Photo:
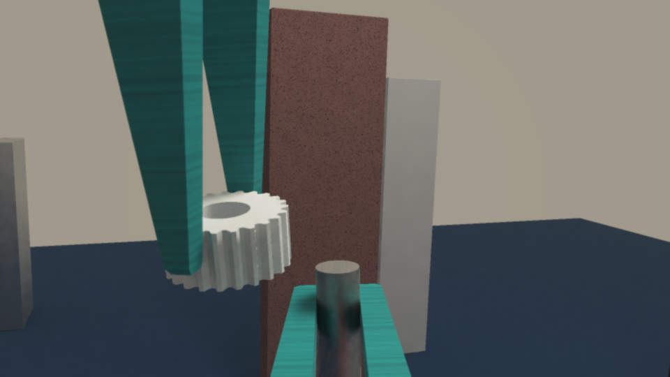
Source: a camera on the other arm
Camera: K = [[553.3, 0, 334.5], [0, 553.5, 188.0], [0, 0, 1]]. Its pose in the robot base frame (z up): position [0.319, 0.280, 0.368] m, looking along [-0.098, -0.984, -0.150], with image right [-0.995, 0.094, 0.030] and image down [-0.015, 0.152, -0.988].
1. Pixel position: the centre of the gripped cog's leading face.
(229, 262)

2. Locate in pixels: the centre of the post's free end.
(337, 266)

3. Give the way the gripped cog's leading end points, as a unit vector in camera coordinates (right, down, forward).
[0.03, 0.96, 0.29]

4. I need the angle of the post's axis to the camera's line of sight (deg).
73 degrees

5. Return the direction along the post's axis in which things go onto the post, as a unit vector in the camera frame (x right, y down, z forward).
[0.02, 0.99, 0.16]

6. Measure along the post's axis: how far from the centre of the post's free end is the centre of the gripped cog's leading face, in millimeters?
4.1 mm

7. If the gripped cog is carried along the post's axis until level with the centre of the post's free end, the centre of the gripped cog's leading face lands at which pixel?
(230, 278)

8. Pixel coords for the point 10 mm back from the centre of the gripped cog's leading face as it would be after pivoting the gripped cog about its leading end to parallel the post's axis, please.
(227, 222)

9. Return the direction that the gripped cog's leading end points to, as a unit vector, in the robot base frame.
[-0.08, -0.14, -0.99]

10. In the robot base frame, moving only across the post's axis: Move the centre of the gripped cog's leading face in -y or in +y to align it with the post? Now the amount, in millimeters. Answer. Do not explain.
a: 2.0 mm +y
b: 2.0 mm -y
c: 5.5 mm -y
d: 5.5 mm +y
c

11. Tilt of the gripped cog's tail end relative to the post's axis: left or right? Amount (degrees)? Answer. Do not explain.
left, 1 degree

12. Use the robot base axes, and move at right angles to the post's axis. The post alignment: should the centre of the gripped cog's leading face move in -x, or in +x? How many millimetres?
-x, 26.9 mm

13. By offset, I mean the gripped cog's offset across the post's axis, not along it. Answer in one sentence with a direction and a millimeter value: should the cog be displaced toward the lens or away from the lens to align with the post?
It should be displaced 5.4 mm away from the lens.

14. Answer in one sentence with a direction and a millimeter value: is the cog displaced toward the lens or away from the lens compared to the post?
It is displaced 5.4 mm toward the lens.

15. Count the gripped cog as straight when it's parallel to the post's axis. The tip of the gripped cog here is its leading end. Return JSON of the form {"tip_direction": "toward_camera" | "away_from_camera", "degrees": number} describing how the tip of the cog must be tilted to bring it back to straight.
{"tip_direction": "toward_camera", "degrees": 8}

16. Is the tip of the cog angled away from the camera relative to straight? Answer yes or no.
yes

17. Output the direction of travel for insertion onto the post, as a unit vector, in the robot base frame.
[-0.05, 0.00, -1.00]

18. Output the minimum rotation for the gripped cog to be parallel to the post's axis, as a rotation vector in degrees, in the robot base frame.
[8, -1, 0]
